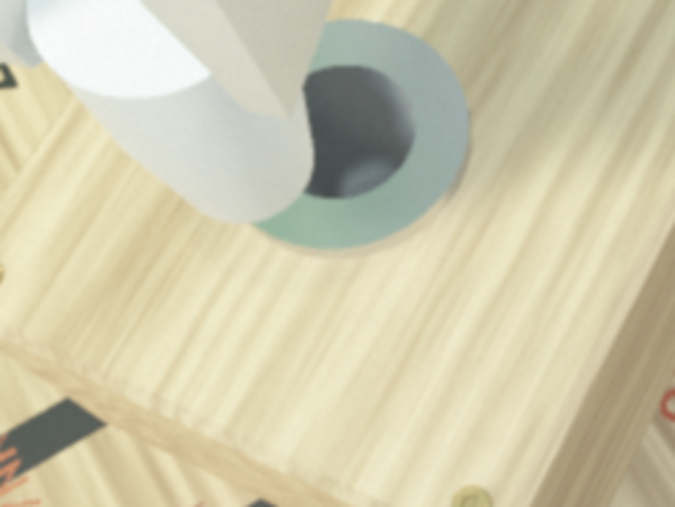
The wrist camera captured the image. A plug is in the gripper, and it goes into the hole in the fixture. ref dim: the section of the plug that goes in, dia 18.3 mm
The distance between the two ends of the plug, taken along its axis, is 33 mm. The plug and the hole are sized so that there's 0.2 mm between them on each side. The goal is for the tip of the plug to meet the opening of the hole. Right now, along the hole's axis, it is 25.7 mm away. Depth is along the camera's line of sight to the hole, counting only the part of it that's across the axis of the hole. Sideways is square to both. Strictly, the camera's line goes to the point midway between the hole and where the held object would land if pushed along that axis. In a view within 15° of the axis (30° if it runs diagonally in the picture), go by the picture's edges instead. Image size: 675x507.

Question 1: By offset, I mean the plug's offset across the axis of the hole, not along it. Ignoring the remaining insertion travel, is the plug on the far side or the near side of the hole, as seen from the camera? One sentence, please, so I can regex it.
It is on the near side.
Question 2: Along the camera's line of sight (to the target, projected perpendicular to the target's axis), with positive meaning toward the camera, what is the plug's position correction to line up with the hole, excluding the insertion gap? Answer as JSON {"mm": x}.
{"mm": -12}
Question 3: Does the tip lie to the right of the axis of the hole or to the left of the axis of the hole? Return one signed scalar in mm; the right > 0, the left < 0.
-11
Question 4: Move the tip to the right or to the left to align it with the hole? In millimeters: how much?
Right, 11 mm
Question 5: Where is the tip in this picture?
(246, 162)
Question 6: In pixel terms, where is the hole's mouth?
(340, 130)
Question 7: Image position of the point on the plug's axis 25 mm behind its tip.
(175, 43)
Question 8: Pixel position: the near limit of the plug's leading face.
(276, 214)
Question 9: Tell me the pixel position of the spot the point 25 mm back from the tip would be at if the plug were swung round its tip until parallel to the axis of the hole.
(164, 44)
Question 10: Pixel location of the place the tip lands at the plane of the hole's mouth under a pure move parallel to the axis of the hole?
(307, 251)
